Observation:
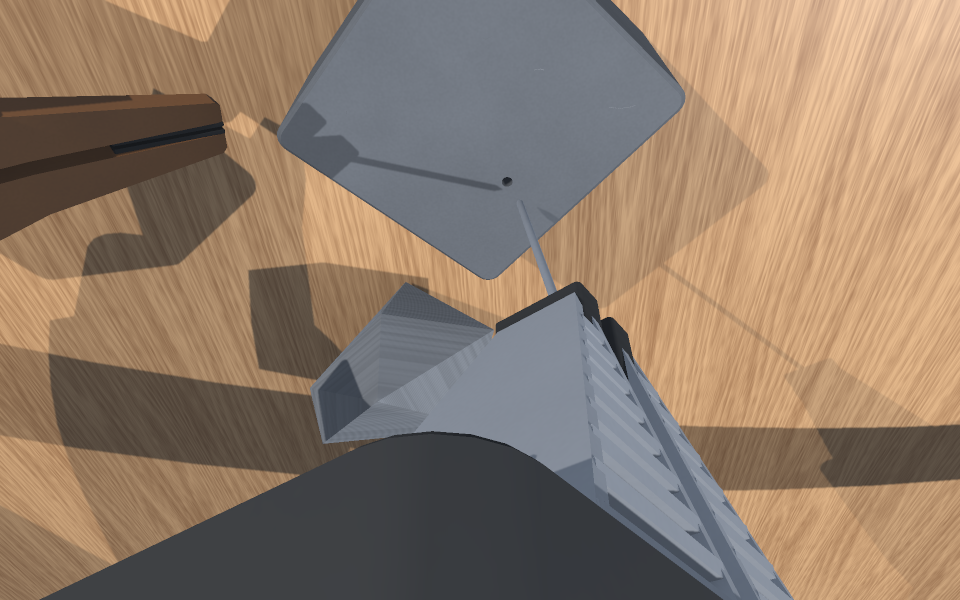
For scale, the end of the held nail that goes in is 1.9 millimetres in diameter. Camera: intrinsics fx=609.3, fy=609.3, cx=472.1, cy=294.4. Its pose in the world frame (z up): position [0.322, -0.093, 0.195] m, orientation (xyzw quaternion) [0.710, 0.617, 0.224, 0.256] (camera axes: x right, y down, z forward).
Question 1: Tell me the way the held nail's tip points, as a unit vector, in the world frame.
[0.16, -0.09, -0.98]

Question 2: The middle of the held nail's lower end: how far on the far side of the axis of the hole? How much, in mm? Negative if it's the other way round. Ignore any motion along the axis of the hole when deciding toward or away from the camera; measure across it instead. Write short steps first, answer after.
Tip at (518, 199), hole at (507, 181)
Gap along the axis ≈ 5.5 mm
Pushed straight in, it lands at (517, 189)
Its miss has a component of 8.6 px farther from the camera
Scale that way ≈ 3.18 px/mm
Offset = 8.6 / 3.18 = 2.7 mm
Final answer: 2.7

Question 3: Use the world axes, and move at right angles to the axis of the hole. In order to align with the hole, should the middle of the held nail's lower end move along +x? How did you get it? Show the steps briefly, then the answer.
Move right ≈ -2.6 mm, along [0.01, 1.00, 0.00]
Move farther from the camera ≈ -2.7 mm, along [1.00, -0.01, 0.00]
x: -2.6 × 0.01 + -2.7 × 1.0 = -2.7 mm
Final answer: no

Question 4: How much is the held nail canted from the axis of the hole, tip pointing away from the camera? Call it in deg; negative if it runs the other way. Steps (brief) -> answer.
If it were straight, the held nail would be seen about 31° from end-on
It's seen about 23° from end-on
Its back end leans 31 - 23 = 8° closer to the camera, so its tip points farther from the camera
Final answer: 8

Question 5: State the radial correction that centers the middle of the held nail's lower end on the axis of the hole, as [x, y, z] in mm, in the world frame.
[-2.7, -2.6, 0.0]

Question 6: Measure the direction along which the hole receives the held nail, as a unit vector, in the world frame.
[0.00, 0.00, -1.00]

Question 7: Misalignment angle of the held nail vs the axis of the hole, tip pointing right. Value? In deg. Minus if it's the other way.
-5

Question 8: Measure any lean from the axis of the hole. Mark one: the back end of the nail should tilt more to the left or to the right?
left

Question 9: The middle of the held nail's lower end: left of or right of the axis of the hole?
right

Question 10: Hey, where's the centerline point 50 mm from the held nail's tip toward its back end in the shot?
(551, 290)

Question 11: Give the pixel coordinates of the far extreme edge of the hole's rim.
(507, 186)

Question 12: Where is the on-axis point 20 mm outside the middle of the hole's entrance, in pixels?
(510, 221)

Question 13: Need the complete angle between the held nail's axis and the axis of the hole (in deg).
10°
